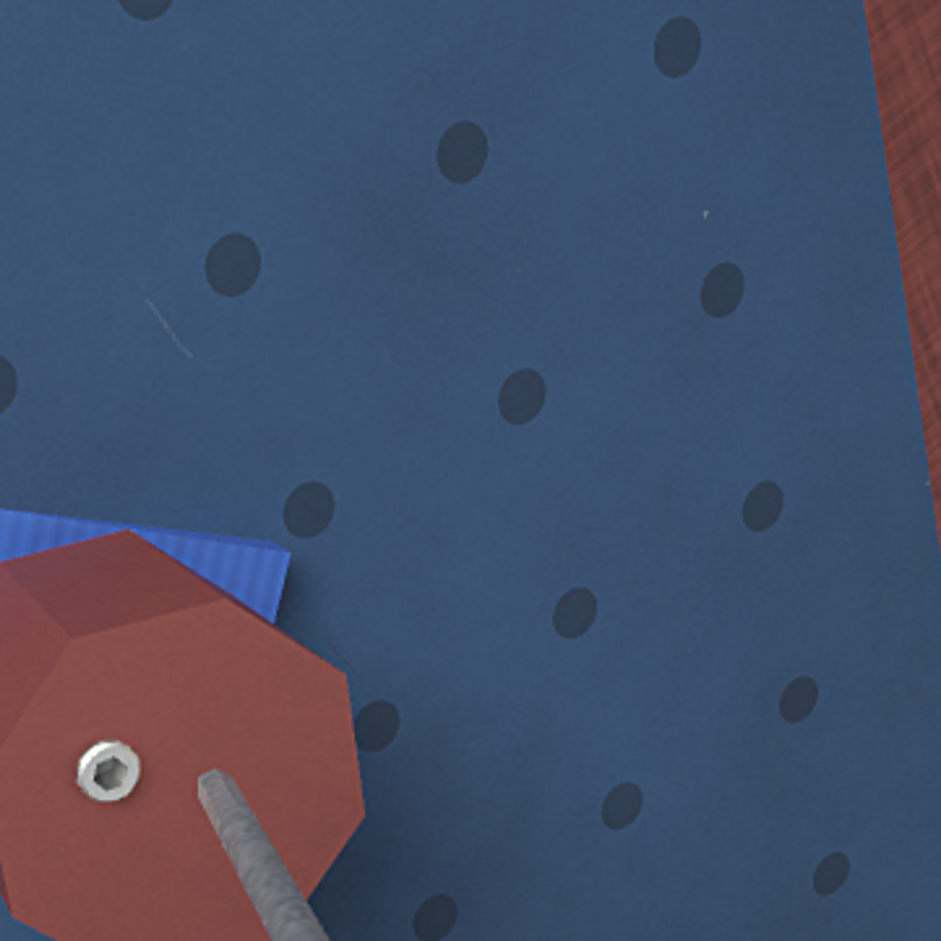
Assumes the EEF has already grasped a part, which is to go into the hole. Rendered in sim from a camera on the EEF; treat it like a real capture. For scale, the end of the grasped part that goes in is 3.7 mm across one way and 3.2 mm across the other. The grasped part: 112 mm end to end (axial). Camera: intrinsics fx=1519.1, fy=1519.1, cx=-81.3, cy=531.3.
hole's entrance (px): [110, 774]
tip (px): [214, 785]
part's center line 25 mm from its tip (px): [276, 897]
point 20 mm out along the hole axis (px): [173, 852]
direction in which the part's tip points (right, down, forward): [0.00, -0.18, 0.98]
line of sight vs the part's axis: 23°
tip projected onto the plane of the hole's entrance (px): [127, 694]
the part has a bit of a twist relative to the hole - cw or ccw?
ccw
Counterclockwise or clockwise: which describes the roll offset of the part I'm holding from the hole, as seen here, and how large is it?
Counterclockwise, 10°.
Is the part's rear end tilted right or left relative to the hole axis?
left
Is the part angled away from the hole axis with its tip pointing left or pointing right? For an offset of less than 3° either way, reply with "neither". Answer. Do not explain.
right
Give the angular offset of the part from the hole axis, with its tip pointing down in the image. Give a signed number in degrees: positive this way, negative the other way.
3
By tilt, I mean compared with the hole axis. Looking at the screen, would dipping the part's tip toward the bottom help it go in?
No
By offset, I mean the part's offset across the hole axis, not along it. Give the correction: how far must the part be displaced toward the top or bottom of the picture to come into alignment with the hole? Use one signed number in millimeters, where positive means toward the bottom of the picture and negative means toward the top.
+9 mm
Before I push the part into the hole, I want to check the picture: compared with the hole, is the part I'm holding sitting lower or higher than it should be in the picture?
higher
